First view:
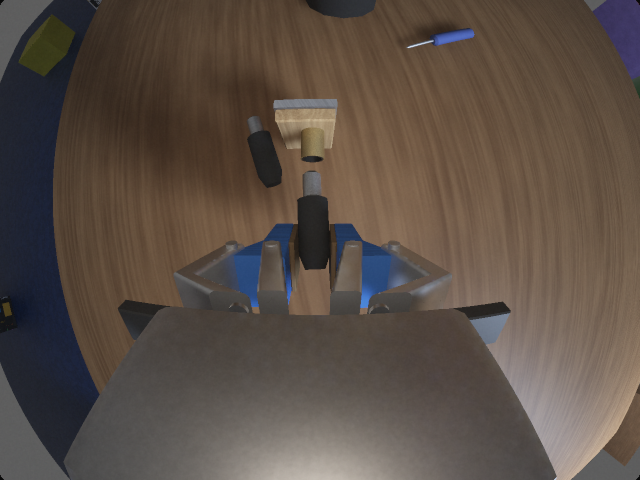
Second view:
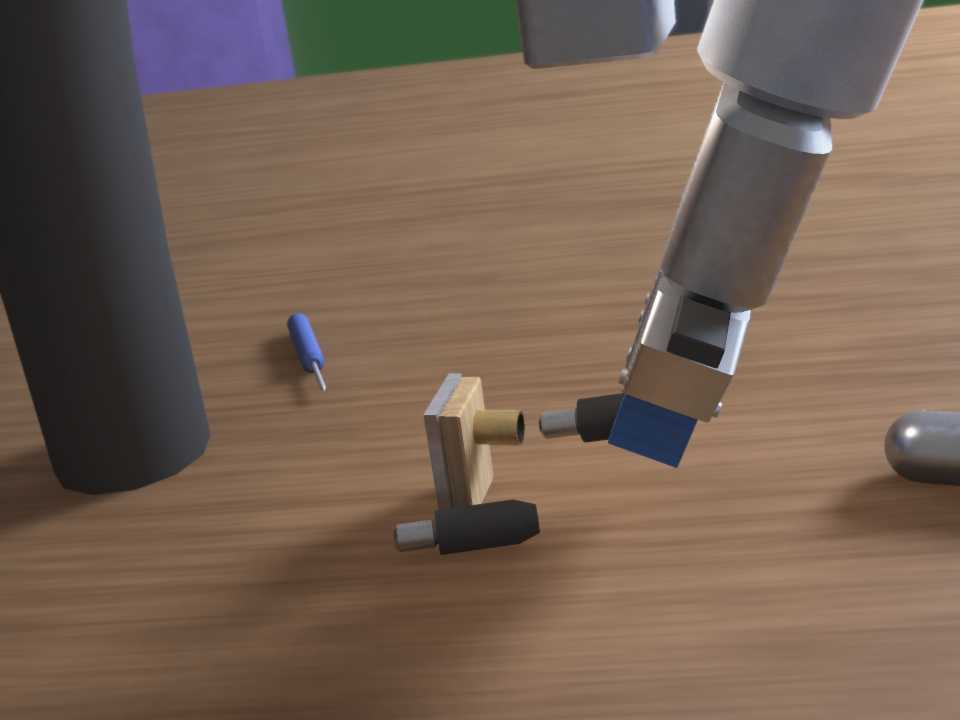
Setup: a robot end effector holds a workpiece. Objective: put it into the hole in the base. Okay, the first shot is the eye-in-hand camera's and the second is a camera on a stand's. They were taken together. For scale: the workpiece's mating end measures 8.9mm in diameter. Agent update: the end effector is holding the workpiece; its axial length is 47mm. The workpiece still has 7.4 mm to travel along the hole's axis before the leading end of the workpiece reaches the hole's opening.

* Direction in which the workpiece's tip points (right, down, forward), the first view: [-0.04, -0.99, 0.11]
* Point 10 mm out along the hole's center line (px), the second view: [549, 428]
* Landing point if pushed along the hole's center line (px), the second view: [520, 425]
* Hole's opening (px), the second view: [520, 427]
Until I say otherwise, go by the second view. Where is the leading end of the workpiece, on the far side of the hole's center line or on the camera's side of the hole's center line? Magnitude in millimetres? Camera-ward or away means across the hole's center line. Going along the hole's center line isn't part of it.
Camera's side, 0.9 mm
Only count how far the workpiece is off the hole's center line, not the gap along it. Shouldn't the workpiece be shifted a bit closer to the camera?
No
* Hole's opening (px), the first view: [312, 159]
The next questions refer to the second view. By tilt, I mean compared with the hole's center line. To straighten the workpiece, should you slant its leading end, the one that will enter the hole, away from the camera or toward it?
toward
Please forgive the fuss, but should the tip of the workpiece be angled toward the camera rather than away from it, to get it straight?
Yes
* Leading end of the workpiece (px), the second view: [541, 426]
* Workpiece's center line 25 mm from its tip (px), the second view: [614, 416]
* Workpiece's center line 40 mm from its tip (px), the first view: [314, 254]
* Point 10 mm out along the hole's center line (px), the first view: [312, 178]
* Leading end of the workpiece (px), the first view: [311, 172]
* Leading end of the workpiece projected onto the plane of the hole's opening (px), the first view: [311, 158]
